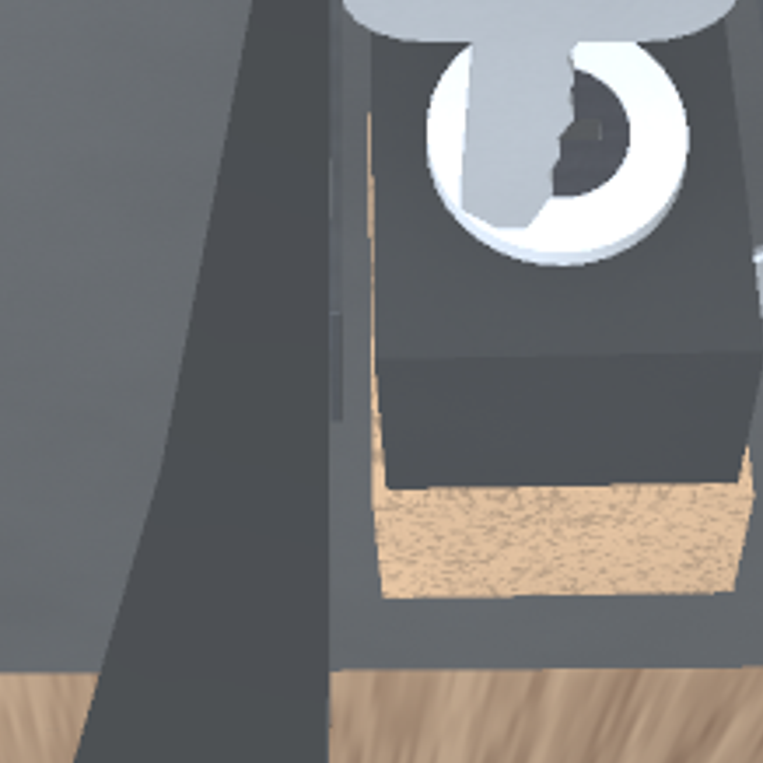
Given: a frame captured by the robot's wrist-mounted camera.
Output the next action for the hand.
Tilt the grasped key's tail end 2.8° left, pivoting on its tip. Move the grasped key 3.7 mm right and 26.1 mm away from the camera. Then push it straight in.
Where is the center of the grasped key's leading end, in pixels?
(511, 217)
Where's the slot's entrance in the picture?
(556, 130)
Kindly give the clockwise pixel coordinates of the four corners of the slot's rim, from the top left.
(512, 121), (599, 119), (601, 140), (513, 142)
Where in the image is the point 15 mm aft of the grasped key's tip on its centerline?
(522, 119)
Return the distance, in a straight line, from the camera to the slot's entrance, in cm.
23.2 cm
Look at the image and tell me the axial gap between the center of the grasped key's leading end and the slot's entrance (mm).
34.4 mm
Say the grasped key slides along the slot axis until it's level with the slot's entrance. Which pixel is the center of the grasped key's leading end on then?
(509, 393)
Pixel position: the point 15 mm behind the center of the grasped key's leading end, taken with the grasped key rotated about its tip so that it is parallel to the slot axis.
(512, 123)
